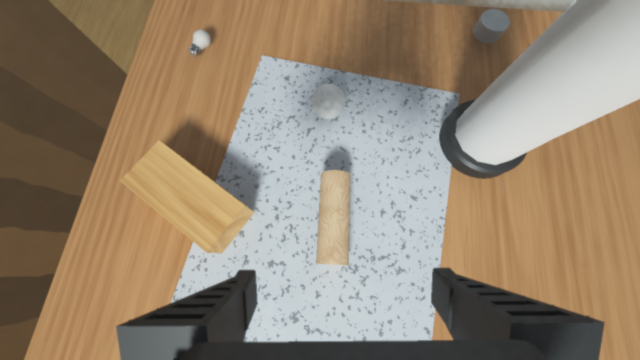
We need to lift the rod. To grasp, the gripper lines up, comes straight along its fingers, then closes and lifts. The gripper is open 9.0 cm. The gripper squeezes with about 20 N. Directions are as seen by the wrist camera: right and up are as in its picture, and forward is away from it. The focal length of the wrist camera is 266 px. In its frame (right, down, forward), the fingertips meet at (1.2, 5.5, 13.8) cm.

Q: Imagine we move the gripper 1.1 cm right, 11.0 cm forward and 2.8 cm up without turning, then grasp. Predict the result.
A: The fingers miss it, and close on air.

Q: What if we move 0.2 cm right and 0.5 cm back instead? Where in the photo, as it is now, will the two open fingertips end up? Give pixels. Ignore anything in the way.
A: (258, 291) and (438, 289)

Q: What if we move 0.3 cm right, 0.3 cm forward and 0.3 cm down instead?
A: (264, 291) and (434, 289)

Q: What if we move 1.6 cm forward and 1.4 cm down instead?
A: (263, 300) and (419, 299)

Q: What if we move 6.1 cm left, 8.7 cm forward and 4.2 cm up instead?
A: (209, 196) and (315, 194)

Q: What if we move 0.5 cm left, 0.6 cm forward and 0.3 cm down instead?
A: (251, 288) and (417, 286)

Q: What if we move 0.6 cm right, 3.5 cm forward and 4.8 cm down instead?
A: (278, 339) and (417, 338)

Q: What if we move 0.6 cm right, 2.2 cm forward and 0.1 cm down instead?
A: (275, 274) and (425, 273)

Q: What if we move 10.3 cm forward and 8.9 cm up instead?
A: (283, 143) and (383, 142)
